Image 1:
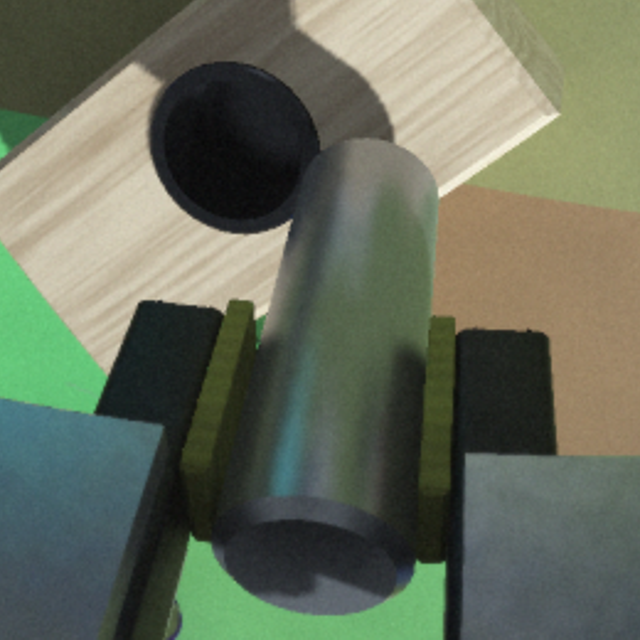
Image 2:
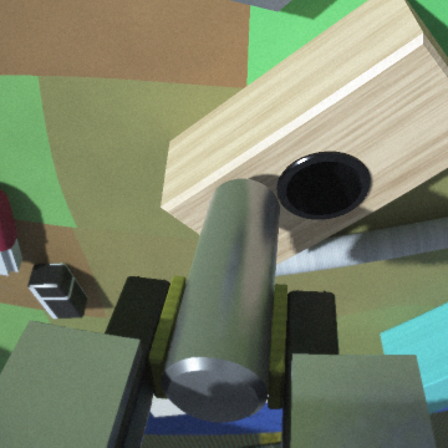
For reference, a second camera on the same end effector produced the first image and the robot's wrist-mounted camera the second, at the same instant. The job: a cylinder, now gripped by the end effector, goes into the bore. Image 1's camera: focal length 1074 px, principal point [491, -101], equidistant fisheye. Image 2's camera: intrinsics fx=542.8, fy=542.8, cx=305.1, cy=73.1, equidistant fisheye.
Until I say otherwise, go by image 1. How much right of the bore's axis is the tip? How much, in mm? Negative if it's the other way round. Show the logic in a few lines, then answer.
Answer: Tip at [370, 190], bore at [231, 151]
Gap along the axis ≈ 5.6 mm
Pushed straight in, it lands at [379, 175]
Its miss has a component of 148.5 px right
Scale that way ≈ 7.8 px/mm
Offset = 148.5 / 7.8 = 19.0 mm
Answer: 19.0
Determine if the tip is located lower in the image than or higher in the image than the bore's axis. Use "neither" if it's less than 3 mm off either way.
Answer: neither
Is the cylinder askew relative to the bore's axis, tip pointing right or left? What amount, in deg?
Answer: Left, 5°
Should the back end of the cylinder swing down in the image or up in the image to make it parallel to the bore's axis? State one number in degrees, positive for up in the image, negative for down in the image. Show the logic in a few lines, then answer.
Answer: Tip at [370, 190]
50 mm back along its center line: [316, 529]
If it were straight, that would be at [240, 406]
The difference has a component of 129.5 px down in the image
At about 10.25 px/mm, that's 129.5 / 10.25 = 12.6 mm
Its back end leans asin(12.6 / 50) = 15° that way, so its tip points up in the image
Answer: 15
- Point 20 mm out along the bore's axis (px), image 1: [172, 205]
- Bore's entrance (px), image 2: [324, 189]
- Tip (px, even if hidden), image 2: [244, 206]
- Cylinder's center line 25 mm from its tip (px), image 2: [232, 276]
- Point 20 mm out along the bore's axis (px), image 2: [336, 255]
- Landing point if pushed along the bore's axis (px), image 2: [244, 188]
